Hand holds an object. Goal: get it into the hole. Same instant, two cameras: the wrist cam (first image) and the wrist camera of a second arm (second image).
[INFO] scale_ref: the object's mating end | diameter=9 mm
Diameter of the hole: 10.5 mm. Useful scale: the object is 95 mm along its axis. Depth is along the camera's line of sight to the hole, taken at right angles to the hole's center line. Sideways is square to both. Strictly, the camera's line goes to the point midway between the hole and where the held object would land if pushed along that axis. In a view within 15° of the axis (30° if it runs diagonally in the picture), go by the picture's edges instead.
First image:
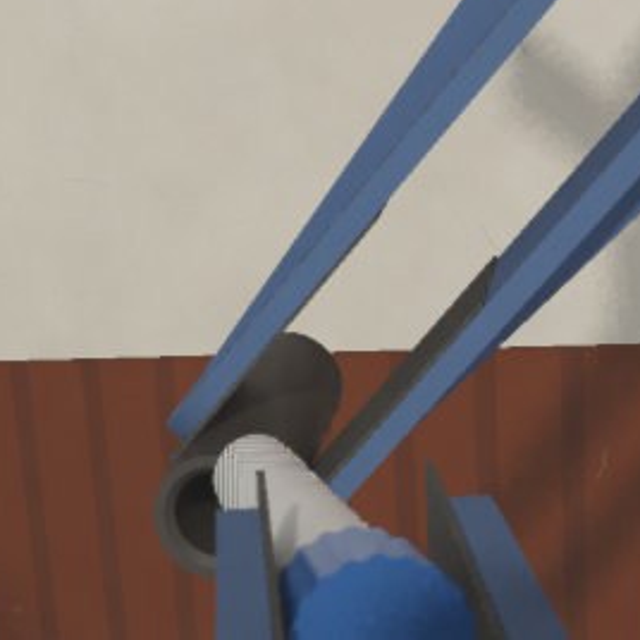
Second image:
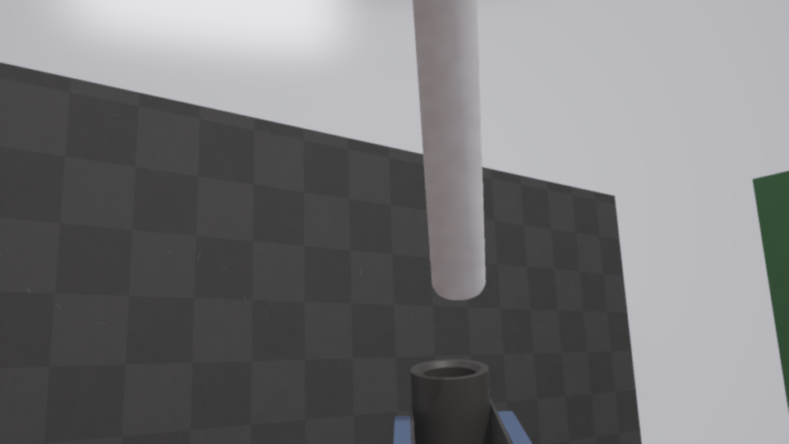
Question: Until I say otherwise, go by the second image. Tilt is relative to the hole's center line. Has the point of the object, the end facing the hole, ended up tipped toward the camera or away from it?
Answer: Away from it
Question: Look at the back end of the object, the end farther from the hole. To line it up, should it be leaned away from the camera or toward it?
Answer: Away
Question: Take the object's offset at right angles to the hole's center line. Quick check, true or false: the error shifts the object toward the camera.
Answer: True
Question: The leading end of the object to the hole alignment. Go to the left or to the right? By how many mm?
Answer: 2 mm left
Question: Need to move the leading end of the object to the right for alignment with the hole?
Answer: no
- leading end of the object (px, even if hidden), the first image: (256, 477)
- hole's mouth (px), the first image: (216, 518)
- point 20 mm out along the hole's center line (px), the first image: (174, 595)
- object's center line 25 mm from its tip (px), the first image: (276, 506)
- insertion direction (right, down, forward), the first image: [0.19, -0.14, 0.97]
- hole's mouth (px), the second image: (449, 368)
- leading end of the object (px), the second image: (458, 287)
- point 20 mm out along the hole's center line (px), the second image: (444, 266)
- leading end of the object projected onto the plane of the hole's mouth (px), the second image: (463, 391)
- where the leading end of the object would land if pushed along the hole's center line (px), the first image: (287, 416)
